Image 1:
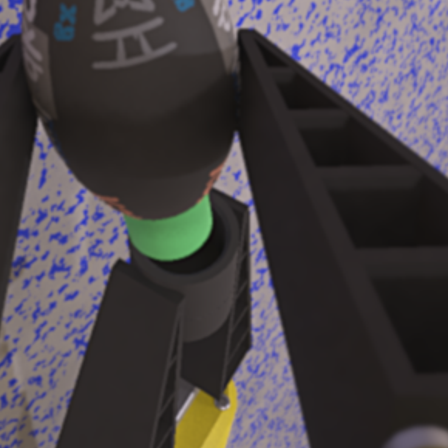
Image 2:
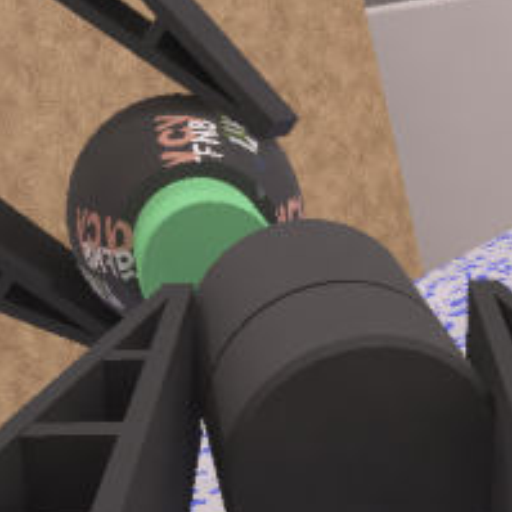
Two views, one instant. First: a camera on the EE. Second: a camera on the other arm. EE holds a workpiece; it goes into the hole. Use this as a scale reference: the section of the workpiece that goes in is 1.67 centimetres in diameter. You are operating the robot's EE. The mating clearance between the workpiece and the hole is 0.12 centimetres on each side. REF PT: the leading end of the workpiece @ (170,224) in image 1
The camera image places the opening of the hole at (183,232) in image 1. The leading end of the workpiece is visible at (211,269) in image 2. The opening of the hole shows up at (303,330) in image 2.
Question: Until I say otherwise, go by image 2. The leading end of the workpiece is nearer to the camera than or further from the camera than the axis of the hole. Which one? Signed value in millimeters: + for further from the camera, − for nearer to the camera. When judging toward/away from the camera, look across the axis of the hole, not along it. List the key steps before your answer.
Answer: Image 2: leading end at (211,269), hole at (303,330)
Image 1: leading end at (170,224), hole at (183,232)
Let g be the gap along the axis, d the offset away from image 2's camera, and s the offset to the right in image 2
s ≈ -6.9 mm
In image 2 it looks 10.7 mm out along the axis: 0.43 g - 0.9 d - 0.05 s = 10.7
In image 1 it looks 1.4 mm out along the axis: 0.49 g + 0.65 d + 0.58 s = 1.4
Solving: g = 16.1 mm, d = -3.8 mm
Answer: -3.8
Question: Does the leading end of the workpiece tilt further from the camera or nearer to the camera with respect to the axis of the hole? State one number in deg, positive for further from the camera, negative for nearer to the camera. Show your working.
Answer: Leading end at (211,269)
50 mm back along its center line: (180,203)
If it were straight, that would be at (173,153)
The difference has a component of 47.3 px further from the camera
At about 6.43 px/mm, that's 47.3 / 6.43 = 7.4 mm
Its back end leans asin(7.4 / 50) = 9° that way, so its leading end points nearer to the camera
Answer: -9
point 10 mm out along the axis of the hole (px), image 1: (183,208)
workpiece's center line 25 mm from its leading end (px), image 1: (150,142)
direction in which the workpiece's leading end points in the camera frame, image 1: [0.15, 0.72, 0.68]
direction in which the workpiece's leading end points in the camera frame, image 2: [0.19, 0.25, -0.95]
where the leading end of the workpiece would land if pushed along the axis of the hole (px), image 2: (229,323)
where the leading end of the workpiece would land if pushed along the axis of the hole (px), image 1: (170,263)
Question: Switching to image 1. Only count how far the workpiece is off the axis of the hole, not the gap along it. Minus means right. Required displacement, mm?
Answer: -2.8 mm
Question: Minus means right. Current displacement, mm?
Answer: 2.8 mm
